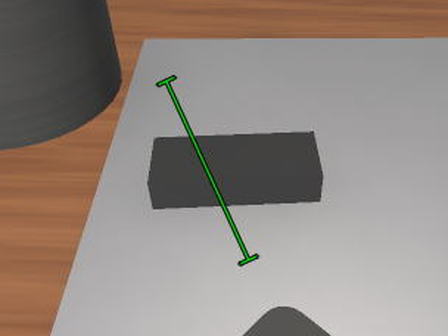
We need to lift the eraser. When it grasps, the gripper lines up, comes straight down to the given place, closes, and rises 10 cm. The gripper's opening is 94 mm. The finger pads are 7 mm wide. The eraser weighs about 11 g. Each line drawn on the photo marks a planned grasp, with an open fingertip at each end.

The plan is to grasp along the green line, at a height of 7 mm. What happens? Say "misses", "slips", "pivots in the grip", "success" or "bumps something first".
success
